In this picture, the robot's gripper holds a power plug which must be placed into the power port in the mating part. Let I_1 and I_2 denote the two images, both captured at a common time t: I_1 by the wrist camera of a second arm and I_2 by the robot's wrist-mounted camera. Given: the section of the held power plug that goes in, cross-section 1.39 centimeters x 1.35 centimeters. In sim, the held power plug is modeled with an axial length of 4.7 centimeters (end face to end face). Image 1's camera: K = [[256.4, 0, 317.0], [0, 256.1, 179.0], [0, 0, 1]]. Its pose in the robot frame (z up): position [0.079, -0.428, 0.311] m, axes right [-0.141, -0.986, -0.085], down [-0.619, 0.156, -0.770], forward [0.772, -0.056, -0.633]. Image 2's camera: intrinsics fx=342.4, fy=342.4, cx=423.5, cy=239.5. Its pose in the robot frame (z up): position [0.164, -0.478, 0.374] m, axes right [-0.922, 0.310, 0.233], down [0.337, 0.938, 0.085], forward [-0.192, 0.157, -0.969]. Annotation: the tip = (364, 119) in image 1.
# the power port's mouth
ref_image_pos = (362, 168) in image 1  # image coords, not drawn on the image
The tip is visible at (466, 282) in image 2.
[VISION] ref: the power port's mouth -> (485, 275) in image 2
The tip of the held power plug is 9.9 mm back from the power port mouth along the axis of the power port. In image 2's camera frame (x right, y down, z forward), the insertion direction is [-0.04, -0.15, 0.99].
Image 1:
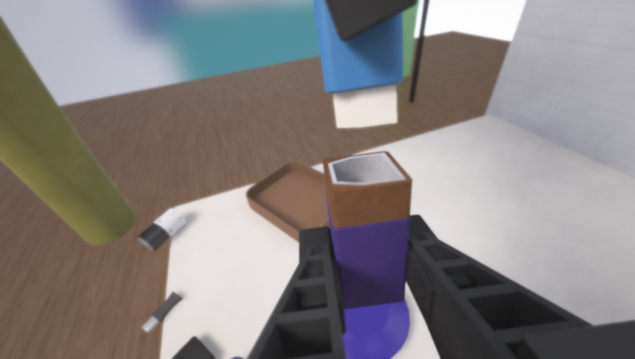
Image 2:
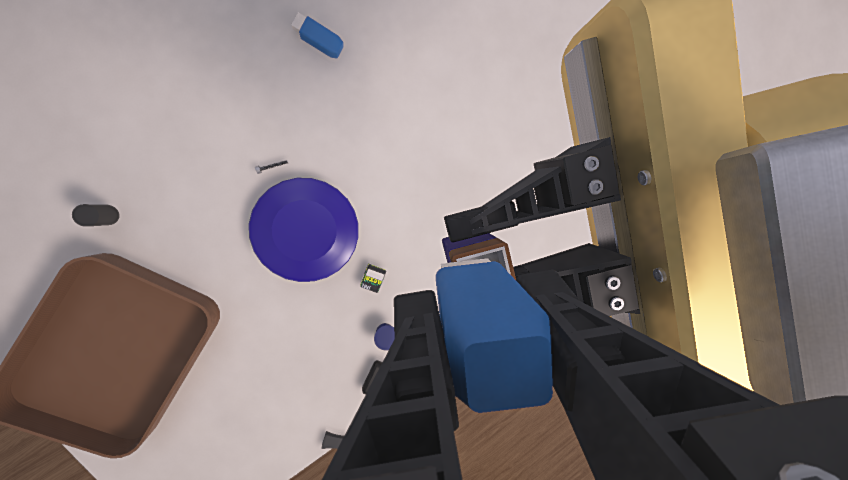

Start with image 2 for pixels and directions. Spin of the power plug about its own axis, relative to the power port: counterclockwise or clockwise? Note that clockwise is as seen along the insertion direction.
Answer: Clockwise
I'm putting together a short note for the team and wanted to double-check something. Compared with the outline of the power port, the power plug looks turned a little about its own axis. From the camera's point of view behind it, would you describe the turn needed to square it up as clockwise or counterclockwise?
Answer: Counterclockwise
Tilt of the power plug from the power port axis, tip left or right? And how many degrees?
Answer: Right, 0.6 degrees
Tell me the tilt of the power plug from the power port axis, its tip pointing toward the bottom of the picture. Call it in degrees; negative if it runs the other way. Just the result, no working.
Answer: -2.5
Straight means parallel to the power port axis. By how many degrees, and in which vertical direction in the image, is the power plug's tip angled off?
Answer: 2.5° up
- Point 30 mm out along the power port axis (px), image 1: (357, 27)
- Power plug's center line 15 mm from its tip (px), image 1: (359, 54)
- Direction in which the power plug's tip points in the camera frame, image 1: [0.15, 0.88, 0.44]
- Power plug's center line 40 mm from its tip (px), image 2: (498, 353)
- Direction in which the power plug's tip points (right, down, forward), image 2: [-0.03, -0.20, 0.98]
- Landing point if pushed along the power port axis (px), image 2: (461, 274)
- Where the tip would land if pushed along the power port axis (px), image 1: (365, 155)
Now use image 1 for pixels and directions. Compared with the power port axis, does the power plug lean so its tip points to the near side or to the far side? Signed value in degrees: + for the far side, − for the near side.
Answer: -0.7
